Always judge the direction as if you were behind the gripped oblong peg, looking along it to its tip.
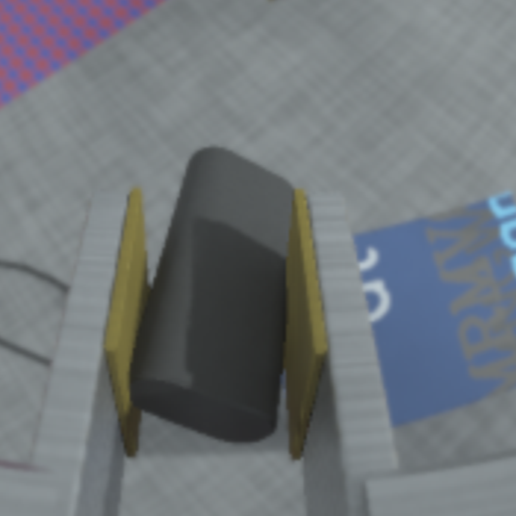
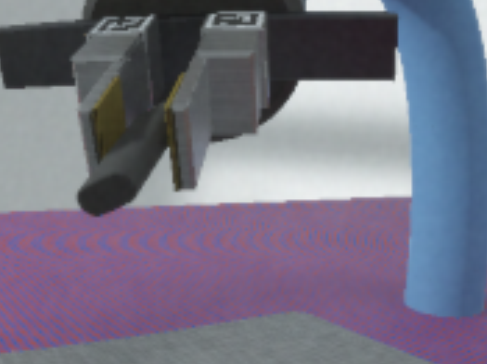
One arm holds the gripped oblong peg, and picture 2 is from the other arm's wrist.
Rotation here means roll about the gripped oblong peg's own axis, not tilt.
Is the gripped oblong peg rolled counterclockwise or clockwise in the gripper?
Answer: clockwise

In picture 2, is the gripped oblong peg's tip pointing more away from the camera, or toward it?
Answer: toward
